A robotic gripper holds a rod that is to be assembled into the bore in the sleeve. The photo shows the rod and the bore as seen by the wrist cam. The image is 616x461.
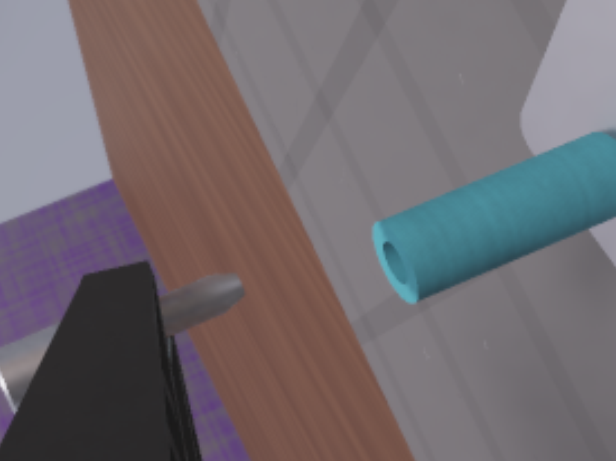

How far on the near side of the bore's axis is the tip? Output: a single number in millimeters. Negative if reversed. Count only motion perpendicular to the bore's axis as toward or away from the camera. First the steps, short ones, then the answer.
Tip at (239,284), bore at (394,262)
Gap along the axis ≈ 17.4 mm
Pushed straight in, it lands at (368,230)
Its miss has a component of 10.7 px to the far side
Scale that way ≈ 2.57 px/mm
Offset = 10.7 / 2.57 = 4.2 mm
So: -4.2
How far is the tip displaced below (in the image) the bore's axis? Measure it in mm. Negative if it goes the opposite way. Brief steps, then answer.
Tip at (239,284), bore at (394,262)
Gap along the axis ≈ 17.4 mm
Pushed straight in, it lands at (368,230)
Its miss has a component of 39.7 px toward the top of the picture
Scale that way ≈ 8.34 px/mm
Offset = 39.7 / 8.34 = 4.8 mm
So: -4.8
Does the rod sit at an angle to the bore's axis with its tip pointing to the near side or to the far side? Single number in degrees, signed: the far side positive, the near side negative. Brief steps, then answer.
If it were straight, the rod would be seen about 80° from end-on
It's seen about 80° from end-on
Its back end leans 80 - 80 = 0°
So: 0
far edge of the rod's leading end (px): (237,285)
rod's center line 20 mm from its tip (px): (88,349)
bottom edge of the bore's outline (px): (404,283)
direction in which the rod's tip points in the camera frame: [0.92, -0.38, 0.09]
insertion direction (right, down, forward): [0.92, -0.37, 0.09]
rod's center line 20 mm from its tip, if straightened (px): (87,347)
